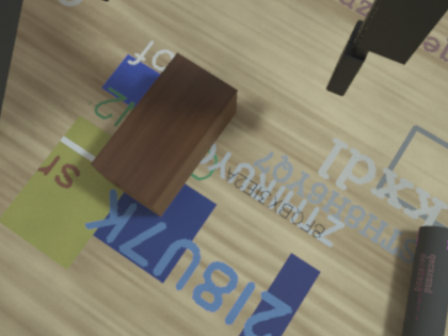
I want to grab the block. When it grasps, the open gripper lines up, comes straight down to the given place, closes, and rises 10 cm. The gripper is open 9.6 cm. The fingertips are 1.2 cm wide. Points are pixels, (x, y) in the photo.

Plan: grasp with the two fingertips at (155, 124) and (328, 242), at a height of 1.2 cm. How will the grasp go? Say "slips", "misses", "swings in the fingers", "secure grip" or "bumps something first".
bumps something first
